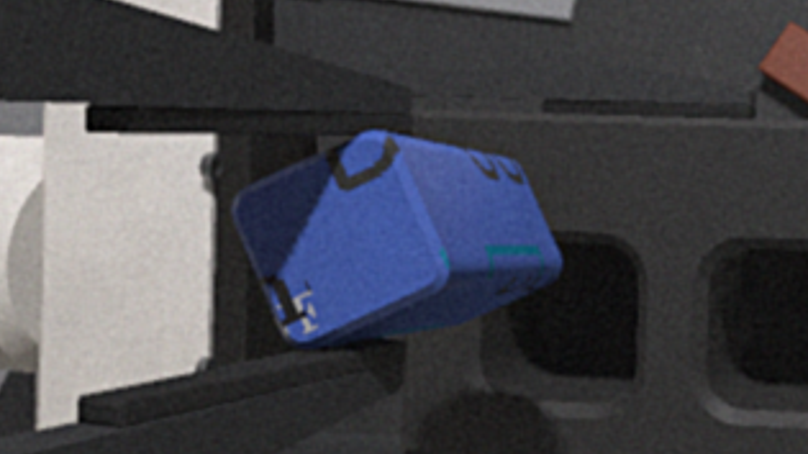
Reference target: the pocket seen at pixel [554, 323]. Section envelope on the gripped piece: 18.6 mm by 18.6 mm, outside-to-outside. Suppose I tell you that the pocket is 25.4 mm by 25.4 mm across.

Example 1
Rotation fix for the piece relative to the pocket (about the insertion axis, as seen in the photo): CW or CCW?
CW
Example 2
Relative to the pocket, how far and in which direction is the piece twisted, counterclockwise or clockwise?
It's twisted 27° counterclockwise.
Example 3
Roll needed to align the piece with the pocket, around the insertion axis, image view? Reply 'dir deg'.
cw 27
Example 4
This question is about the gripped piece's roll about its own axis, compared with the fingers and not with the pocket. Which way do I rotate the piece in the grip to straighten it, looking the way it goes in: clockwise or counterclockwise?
clockwise
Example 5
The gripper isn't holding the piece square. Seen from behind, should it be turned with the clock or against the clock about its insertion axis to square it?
It should be turned with the clock.
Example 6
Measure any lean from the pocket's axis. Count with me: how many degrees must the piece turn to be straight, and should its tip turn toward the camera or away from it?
6 degrees, toward the camera.
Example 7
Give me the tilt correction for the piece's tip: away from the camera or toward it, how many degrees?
Toward the camera, 6°
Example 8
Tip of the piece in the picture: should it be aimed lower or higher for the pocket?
higher
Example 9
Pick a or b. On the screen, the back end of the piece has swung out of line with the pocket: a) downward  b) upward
b
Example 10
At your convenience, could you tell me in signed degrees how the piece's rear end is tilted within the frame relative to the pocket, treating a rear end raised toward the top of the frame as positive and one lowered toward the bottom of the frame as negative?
+4°
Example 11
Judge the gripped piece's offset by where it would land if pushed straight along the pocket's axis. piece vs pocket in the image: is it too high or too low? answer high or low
high
